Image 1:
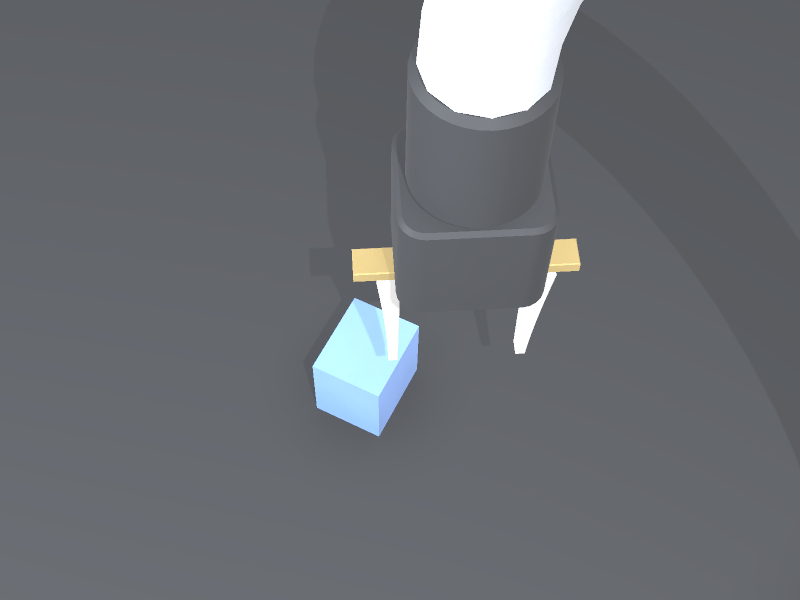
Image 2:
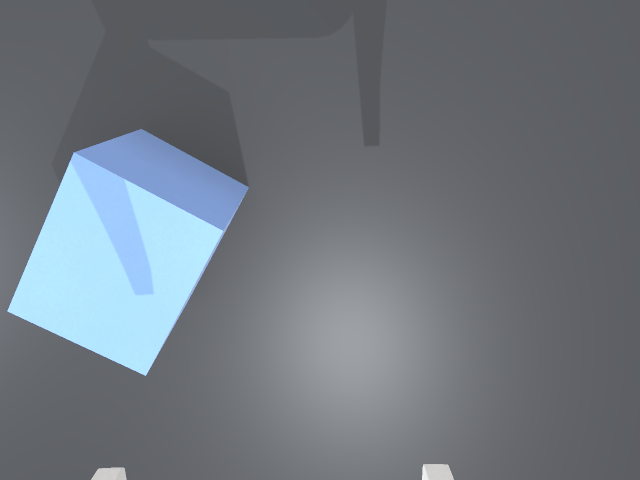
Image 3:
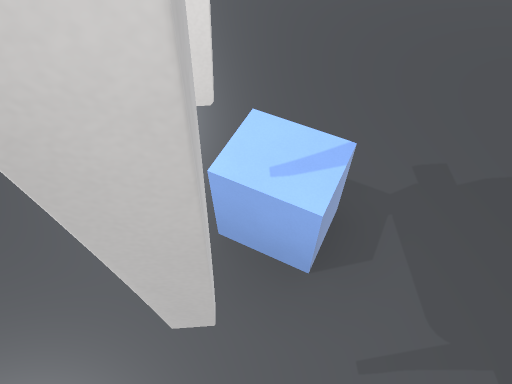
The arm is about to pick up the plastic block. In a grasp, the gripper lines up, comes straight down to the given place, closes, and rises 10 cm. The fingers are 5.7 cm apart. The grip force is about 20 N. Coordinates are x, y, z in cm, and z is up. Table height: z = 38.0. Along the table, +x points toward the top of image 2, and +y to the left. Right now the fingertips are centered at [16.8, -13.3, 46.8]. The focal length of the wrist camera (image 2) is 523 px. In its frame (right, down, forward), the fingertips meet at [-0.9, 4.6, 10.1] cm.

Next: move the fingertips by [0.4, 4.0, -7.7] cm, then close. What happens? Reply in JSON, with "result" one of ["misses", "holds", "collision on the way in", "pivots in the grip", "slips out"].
{"result": "slips out"}
